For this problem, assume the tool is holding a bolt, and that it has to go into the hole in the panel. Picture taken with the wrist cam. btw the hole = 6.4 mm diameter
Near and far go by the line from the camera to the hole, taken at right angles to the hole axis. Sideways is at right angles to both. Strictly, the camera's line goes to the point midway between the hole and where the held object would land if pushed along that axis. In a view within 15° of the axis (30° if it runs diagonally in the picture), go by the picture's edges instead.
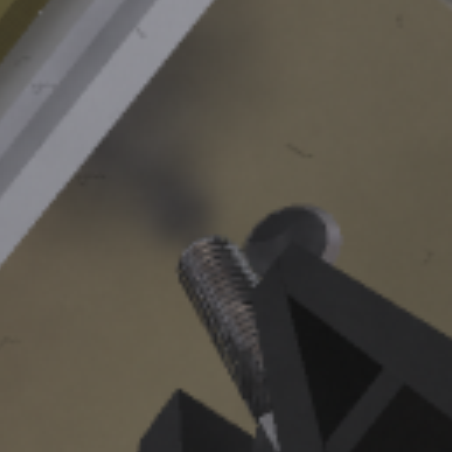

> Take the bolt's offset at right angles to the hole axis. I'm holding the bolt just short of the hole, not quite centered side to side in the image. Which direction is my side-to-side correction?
Rightward.
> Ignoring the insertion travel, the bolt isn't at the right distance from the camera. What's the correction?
Move it farther from the camera.
